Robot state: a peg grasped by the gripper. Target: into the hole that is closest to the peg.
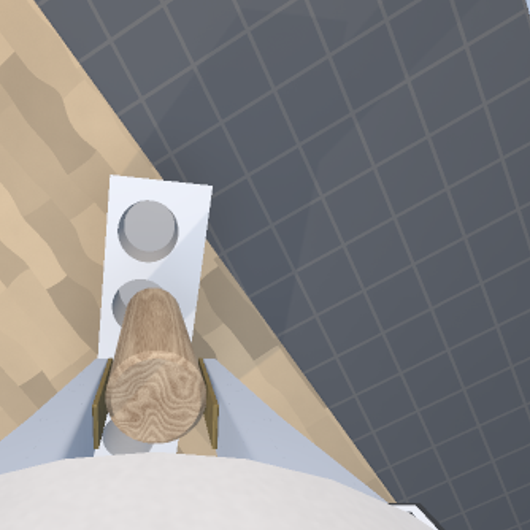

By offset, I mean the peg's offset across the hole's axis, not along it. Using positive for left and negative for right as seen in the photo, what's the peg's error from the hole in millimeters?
-7.3 mm

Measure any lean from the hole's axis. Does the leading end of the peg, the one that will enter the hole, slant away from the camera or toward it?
away

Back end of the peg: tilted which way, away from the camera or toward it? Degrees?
Toward the camera, 2.4°

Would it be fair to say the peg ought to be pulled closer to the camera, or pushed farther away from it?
pulled
